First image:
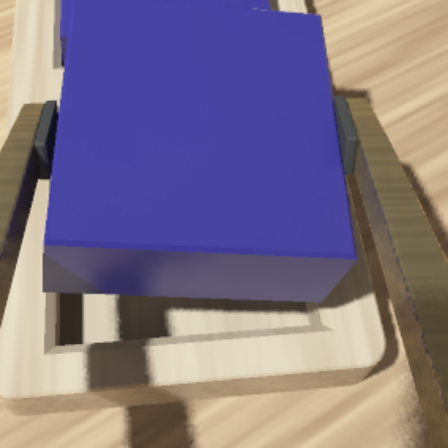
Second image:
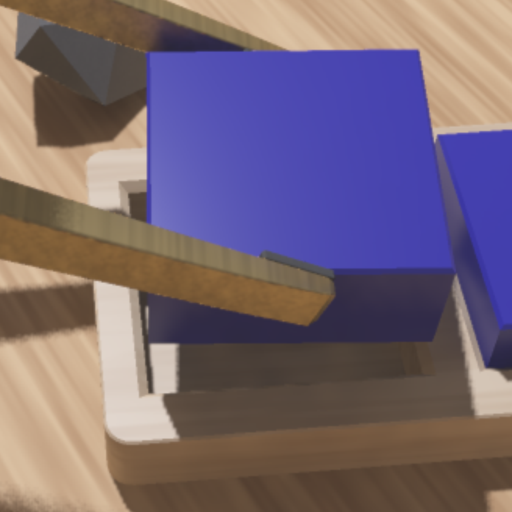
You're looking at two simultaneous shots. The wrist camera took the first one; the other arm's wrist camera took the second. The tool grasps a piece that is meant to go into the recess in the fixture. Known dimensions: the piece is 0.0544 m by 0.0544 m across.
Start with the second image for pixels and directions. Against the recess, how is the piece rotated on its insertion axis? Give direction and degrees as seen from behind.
Clockwise 5°
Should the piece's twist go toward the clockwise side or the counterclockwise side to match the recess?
counterclockwise
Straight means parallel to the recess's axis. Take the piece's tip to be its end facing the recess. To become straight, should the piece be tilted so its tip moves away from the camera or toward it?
It should be tilted so its tip moves toward the camera.
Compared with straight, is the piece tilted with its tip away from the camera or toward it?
It's tilted with its tip away from the camera.
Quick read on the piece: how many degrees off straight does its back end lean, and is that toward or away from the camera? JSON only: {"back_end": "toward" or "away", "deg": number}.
{"back_end": "toward", "deg": 5}
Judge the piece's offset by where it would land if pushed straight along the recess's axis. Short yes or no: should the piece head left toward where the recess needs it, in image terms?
Yes
